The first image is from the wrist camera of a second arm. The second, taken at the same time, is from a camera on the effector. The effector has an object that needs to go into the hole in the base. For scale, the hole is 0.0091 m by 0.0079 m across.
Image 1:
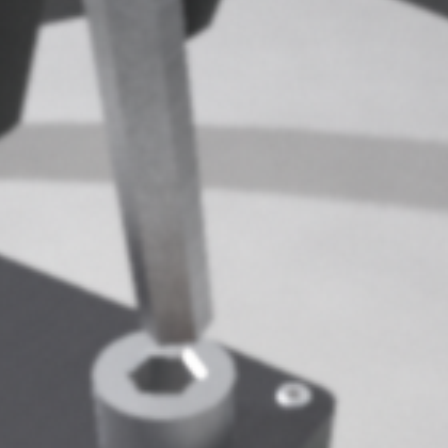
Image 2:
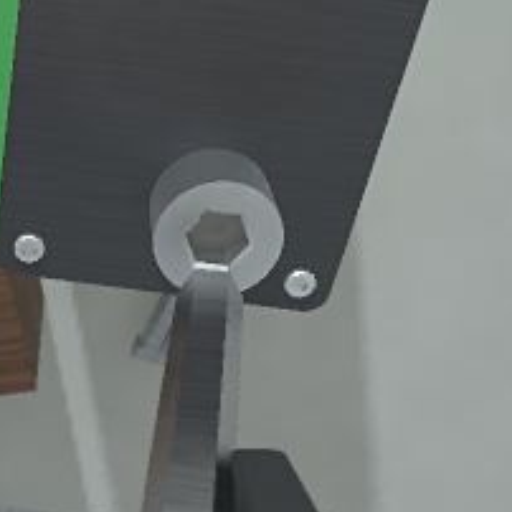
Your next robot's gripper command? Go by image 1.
Tilt the object's rear end 5 degrees right and 7 degrees to the far side, pivoting on its tip. Turn it 7 degrees clockwise, as seen from its rear end. Shift the object 2 mm left and 3 mm to the far side. Then guide it straight in.
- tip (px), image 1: (177, 325)
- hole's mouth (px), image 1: (163, 371)
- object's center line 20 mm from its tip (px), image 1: (158, 186)
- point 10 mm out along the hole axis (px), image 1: (162, 306)
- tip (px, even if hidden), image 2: (210, 293)
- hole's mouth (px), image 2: (218, 241)
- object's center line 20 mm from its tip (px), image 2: (201, 376)
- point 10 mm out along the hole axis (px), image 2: (226, 276)
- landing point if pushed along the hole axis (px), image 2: (203, 260)
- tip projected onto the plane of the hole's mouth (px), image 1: (178, 385)
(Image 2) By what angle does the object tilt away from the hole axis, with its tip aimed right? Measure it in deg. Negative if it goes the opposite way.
8
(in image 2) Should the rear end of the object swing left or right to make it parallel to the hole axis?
right
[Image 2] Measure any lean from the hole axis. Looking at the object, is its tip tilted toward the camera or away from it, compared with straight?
away
